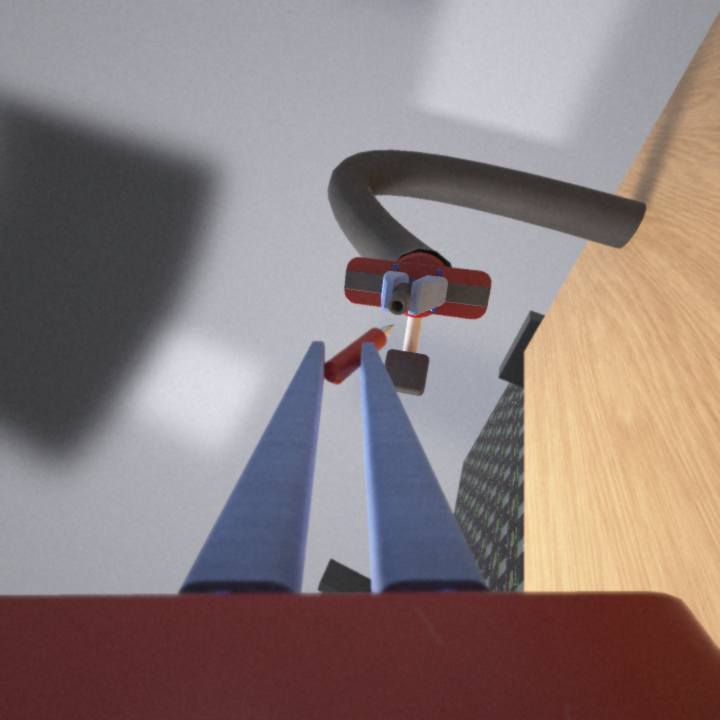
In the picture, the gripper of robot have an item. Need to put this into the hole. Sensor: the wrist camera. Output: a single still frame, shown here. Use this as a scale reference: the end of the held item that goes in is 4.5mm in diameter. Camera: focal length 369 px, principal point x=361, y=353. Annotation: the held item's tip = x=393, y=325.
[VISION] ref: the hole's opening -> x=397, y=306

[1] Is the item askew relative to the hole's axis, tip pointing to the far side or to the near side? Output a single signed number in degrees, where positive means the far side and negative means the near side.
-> -7

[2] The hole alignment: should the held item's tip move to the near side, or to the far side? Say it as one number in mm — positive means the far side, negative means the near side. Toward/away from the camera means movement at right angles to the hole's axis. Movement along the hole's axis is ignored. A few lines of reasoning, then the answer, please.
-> Tip at x=393, y=325, hole at x=397, y=306
Gap along the axis ≈ 11.8 mm
Pushed straight in, it lands at x=396, y=315
Its miss has a component of 8.9 px to the far side
Scale that way ≈ 1.83 px/mm
Offset = 8.9 / 1.83 = 4.9 mm
So: -4.9

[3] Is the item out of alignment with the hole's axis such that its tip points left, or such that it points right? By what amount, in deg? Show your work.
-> Tip at x=393, y=325
50 mm back along its center line: x=330, y=374
If it were straight, that would be at x=371, y=382
The difference has a component of 41.2 px left
At about 2.68 px/mm, that's 41.2 / 2.68 = 15.4 mm
Its rear end leans asin(15.4 / 50) = 18° that way, so its tip points right
So: 18 degrees right

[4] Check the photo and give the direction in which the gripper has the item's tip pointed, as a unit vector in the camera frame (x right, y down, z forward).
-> [0.54, -0.43, 0.72]

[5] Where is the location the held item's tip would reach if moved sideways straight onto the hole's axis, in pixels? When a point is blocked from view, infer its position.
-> x=393, y=315
